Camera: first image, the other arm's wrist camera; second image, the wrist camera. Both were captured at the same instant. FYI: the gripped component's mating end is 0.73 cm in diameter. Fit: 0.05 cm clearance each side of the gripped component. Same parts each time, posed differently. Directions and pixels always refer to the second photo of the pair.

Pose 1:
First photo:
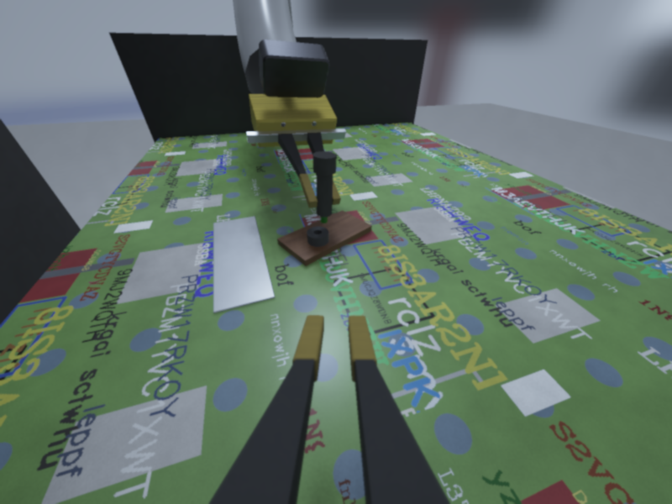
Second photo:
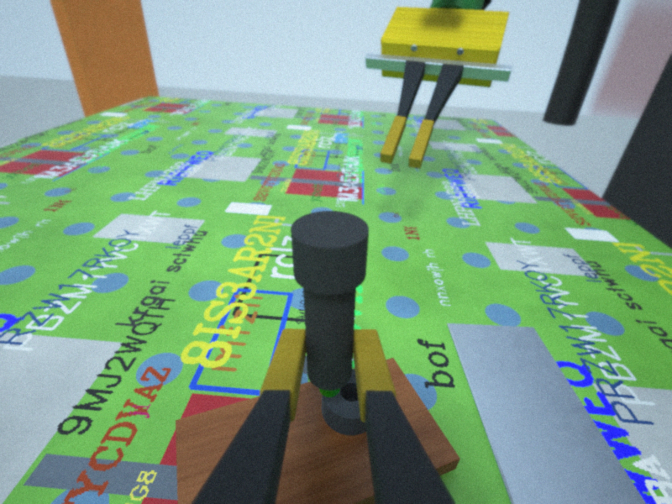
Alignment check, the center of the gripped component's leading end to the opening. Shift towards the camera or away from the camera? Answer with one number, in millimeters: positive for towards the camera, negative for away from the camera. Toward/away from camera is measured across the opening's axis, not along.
-5.5
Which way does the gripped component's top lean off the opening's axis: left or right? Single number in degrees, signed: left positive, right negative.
2
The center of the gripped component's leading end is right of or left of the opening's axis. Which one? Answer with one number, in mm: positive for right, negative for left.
-8.0
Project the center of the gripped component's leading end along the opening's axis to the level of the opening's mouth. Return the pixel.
(328, 402)
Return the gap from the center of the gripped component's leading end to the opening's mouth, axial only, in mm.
7.7 mm

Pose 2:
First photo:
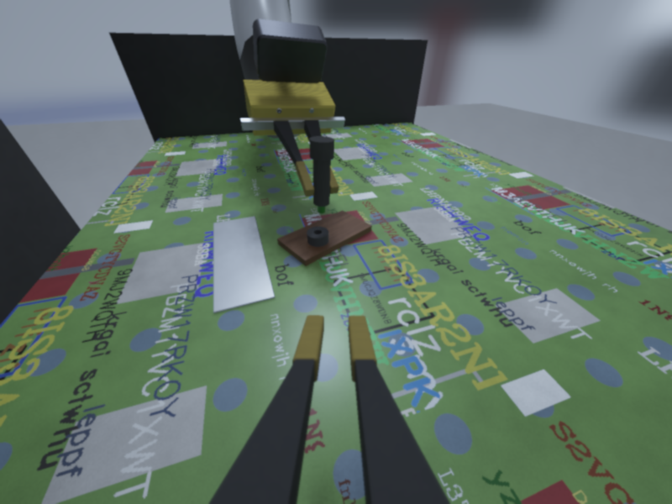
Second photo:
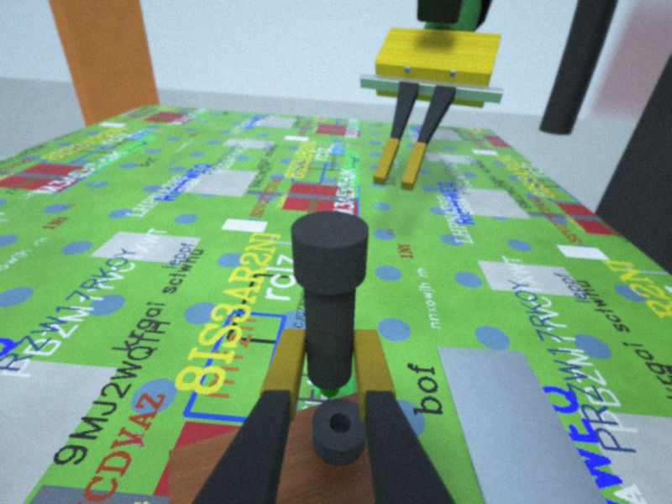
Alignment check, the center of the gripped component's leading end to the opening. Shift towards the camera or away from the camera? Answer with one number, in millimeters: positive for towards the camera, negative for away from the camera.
-1.2
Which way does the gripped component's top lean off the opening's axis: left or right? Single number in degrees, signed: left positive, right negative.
3
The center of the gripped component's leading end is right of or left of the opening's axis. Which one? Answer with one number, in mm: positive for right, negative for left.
-5.0
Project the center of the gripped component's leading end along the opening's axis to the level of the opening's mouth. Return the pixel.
(327, 424)
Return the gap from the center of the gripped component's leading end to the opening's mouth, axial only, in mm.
21.2 mm

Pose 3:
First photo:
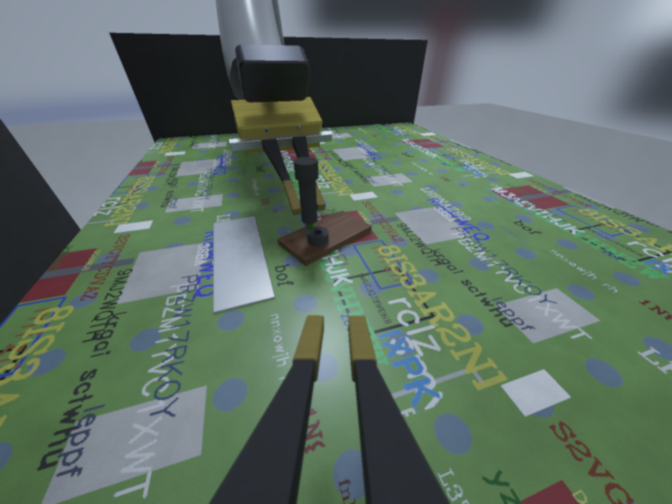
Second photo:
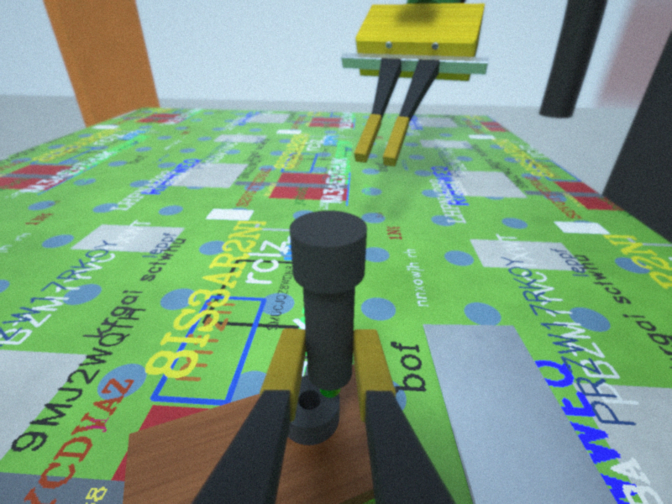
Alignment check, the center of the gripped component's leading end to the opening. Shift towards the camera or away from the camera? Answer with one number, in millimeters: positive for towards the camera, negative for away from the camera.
-0.5
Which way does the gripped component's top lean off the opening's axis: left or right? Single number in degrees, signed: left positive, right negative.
1
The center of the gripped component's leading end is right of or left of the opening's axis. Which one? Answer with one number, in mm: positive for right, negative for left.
7.4
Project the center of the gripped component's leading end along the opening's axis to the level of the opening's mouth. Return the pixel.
(330, 400)
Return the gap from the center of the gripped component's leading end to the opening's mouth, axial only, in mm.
6.0 mm

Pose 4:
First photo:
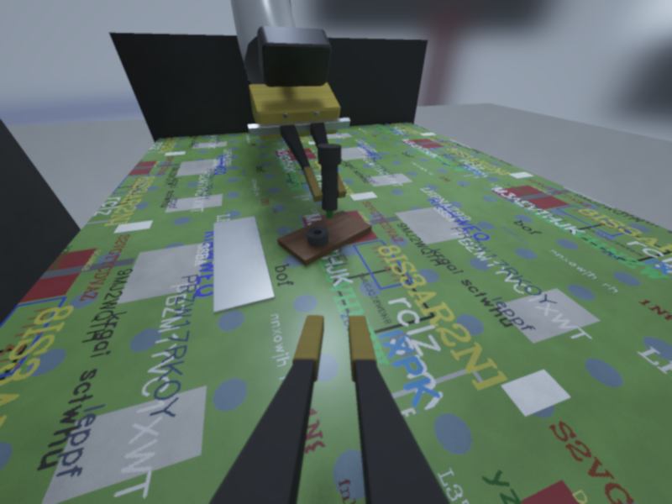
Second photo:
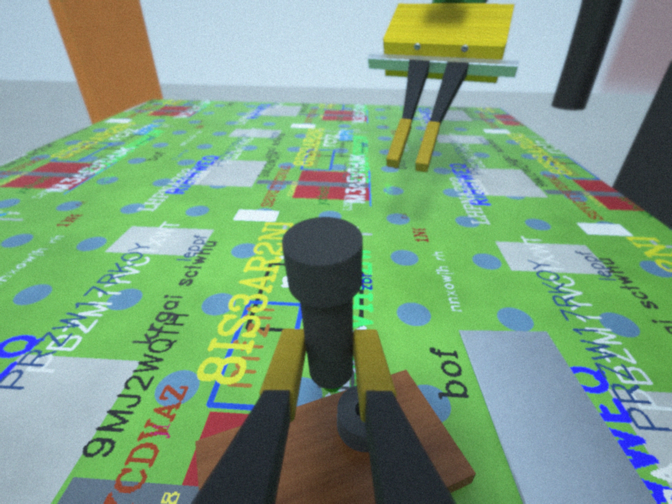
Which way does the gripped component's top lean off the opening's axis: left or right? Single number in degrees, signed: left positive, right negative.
2
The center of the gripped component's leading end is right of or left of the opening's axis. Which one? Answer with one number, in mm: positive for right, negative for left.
-12.9
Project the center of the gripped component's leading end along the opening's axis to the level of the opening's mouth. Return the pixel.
(332, 407)
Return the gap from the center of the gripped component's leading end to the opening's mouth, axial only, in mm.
14.8 mm

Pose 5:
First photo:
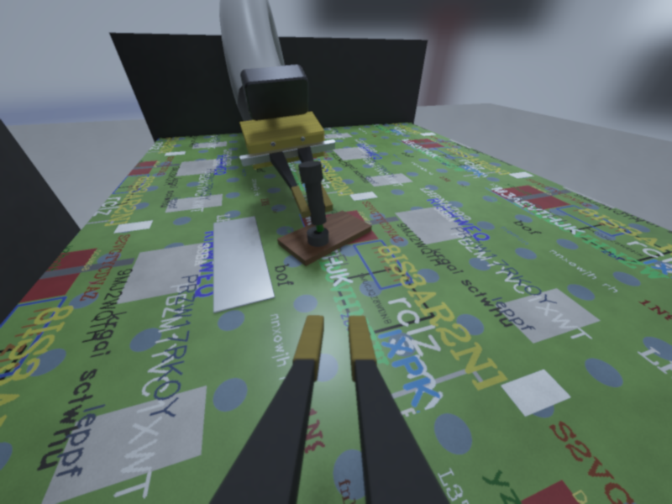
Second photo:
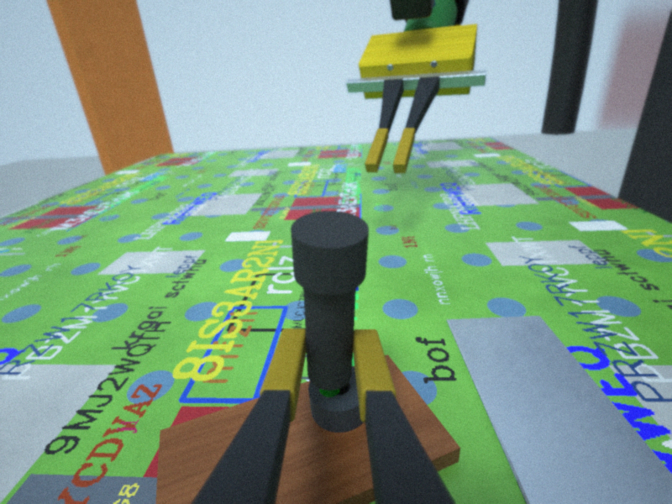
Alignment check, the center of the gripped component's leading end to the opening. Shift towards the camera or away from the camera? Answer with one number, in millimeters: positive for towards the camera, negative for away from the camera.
-1.4
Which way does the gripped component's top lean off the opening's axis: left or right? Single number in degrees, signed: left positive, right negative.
-4
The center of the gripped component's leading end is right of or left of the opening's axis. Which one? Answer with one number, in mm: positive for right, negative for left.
-3.3
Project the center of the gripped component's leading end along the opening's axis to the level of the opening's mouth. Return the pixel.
(329, 390)
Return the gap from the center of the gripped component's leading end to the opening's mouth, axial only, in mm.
0.6 mm

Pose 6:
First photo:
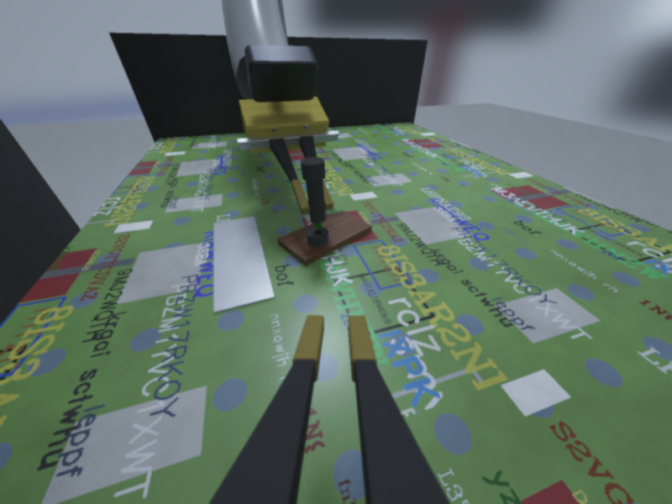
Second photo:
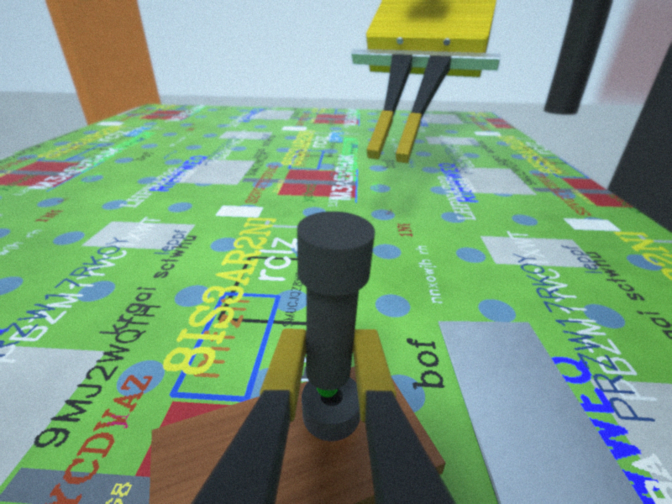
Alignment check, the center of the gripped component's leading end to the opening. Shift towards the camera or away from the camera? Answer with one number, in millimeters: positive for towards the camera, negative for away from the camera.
-0.6
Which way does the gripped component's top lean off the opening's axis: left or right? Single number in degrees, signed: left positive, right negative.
-2
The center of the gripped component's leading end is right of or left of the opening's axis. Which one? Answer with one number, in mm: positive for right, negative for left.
-1.6
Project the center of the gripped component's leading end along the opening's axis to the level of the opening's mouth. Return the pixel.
(327, 397)
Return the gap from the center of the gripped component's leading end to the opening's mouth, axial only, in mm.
5.0 mm
